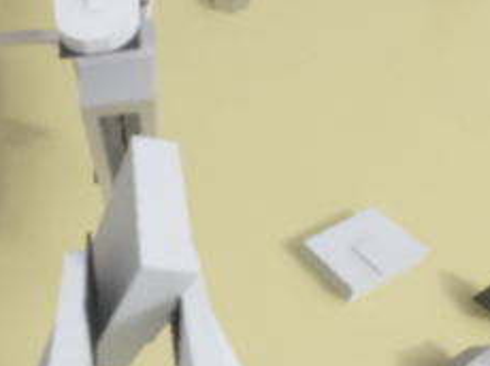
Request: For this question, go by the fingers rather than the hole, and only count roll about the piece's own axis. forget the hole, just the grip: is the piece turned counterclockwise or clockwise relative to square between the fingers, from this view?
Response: clockwise
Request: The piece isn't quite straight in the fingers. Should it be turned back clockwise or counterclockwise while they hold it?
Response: It should be turned back counterclockwise, 18 degrees.
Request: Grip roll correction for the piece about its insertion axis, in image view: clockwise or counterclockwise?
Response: counterclockwise
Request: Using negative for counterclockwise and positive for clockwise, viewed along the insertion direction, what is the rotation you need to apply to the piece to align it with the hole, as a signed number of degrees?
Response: -22°
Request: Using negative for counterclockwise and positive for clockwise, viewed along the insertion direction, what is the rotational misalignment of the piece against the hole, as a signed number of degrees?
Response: +22°
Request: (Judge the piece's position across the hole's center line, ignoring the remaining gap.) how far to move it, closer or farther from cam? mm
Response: farther, 8.5 mm
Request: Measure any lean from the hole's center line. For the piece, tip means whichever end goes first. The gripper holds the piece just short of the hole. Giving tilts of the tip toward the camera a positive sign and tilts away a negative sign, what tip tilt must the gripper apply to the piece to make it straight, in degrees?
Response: +7°
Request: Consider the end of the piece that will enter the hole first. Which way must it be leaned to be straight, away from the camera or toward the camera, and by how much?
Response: Toward the camera, 7°
